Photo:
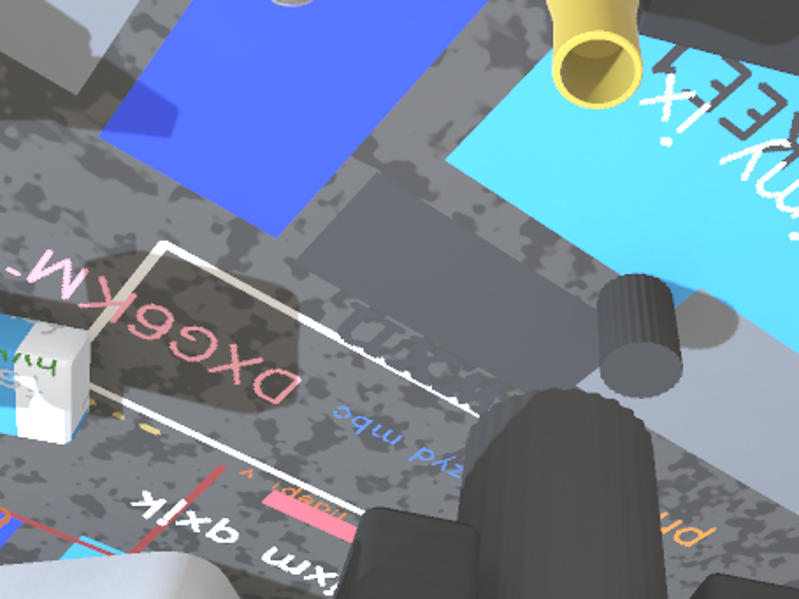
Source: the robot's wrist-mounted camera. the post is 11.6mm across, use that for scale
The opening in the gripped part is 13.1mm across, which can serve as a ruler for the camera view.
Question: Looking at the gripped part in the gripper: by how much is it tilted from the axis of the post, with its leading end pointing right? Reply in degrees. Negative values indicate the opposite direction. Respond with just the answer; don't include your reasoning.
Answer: 0
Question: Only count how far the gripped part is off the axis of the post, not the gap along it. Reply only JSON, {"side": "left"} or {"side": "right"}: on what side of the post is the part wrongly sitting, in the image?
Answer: {"side": "left"}
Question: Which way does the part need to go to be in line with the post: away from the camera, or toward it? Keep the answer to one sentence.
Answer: It needs to go toward the camera.
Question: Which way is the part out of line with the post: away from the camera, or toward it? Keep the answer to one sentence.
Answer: It is out of line away from the camera.
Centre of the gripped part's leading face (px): (559, 450)
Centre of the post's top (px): (597, 72)
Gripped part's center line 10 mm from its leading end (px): (558, 557)
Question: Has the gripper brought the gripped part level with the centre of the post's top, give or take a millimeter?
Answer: No
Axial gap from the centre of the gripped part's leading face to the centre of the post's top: 42.6 mm
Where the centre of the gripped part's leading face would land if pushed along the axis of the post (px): (561, 172)
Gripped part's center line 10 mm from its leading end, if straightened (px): (558, 557)
